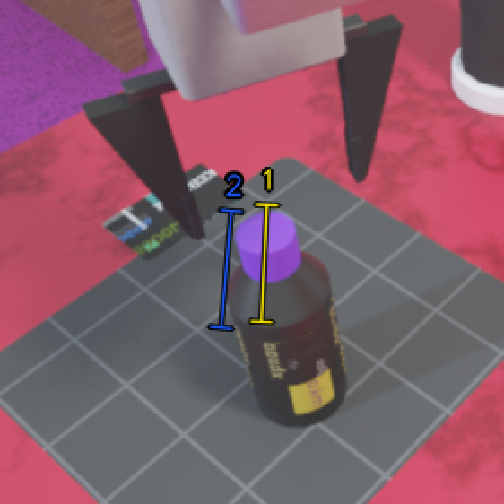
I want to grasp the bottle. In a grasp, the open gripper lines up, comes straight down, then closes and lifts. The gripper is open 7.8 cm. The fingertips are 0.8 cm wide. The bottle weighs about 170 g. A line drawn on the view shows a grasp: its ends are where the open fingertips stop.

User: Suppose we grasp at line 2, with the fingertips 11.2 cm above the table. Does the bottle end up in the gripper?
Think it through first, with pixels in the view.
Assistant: Open fingertips: (231, 210) and (221, 327)
Way in: clear.
Between the pads: nothing. They close 0.4 cm to the side of it.
Answer: No.
